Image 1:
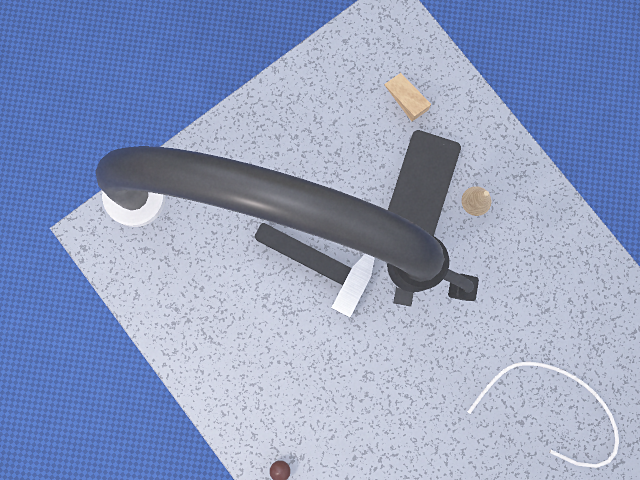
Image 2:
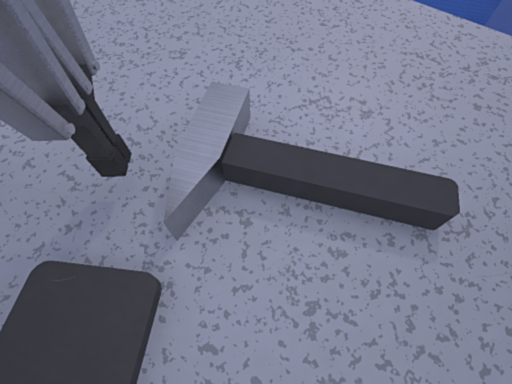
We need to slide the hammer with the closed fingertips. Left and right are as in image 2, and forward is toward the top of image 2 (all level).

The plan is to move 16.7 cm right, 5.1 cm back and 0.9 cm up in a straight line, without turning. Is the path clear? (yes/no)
no
